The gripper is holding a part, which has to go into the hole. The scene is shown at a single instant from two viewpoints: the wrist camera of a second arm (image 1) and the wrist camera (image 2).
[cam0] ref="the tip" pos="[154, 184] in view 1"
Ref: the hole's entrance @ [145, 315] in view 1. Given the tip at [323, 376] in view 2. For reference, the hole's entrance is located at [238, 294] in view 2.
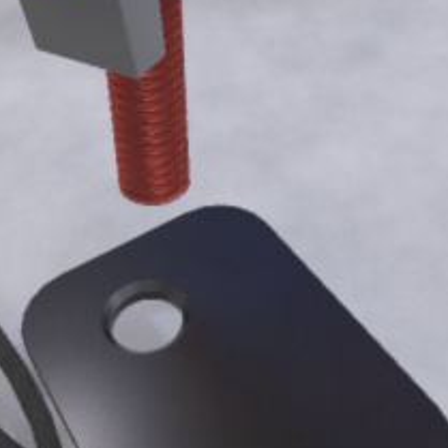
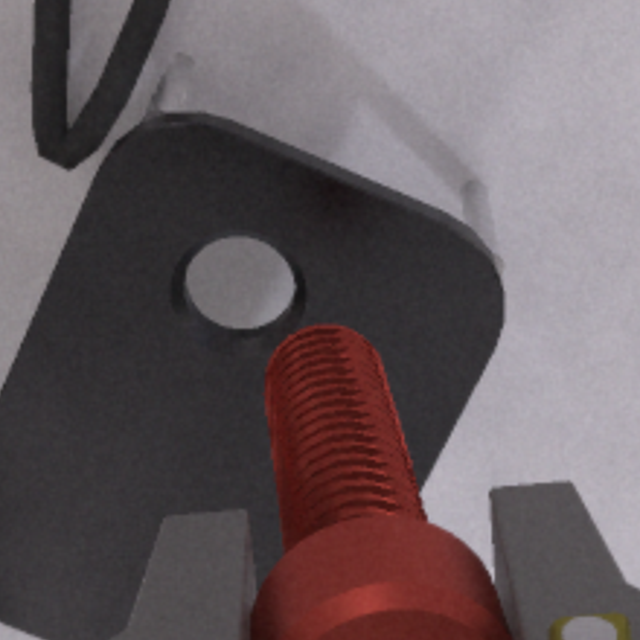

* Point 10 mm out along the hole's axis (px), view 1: [138, 288]
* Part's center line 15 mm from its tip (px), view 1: [149, 127]
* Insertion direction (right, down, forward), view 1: [0.09, 0.72, 0.69]
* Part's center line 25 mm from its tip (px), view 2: [345, 483]
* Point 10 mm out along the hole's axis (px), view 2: [232, 324]
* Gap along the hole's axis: 29.6 mm
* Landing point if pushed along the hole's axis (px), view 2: [328, 277]
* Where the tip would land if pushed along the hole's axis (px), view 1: [170, 270]

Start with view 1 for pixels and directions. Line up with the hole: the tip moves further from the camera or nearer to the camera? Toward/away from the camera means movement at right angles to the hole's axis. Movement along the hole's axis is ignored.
Nearer

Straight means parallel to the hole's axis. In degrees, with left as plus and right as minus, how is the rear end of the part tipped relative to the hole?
-5°

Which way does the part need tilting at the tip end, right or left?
Right

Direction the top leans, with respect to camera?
Away from the camera.

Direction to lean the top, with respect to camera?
Toward the camera.

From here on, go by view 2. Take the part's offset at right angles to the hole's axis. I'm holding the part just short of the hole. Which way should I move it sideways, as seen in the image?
Left.

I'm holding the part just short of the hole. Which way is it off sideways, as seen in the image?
Right.
